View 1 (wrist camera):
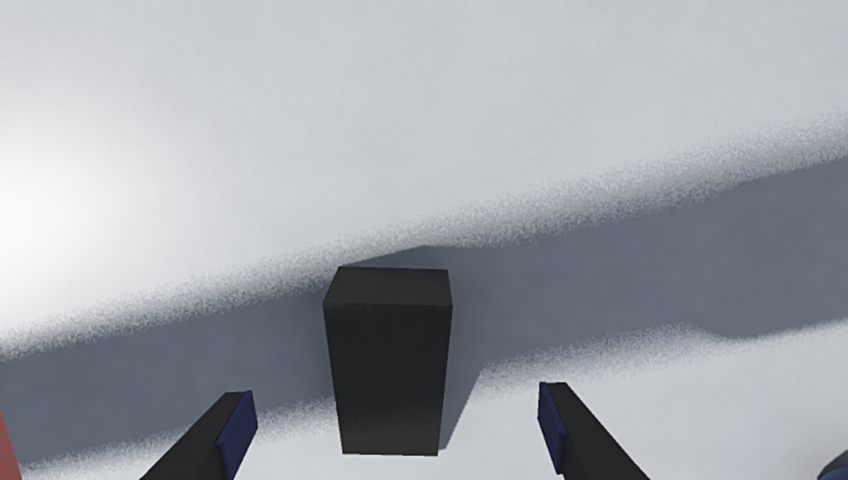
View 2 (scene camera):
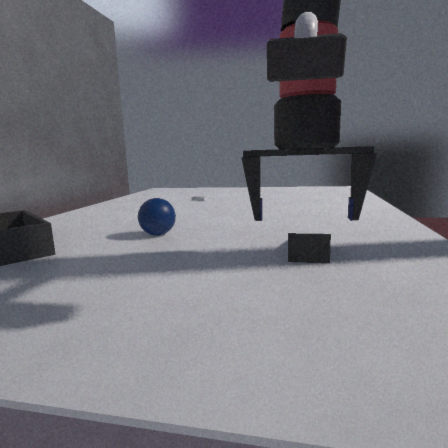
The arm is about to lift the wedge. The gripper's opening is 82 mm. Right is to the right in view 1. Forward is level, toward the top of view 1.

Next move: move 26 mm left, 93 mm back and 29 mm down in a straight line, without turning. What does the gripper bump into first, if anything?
Nothing
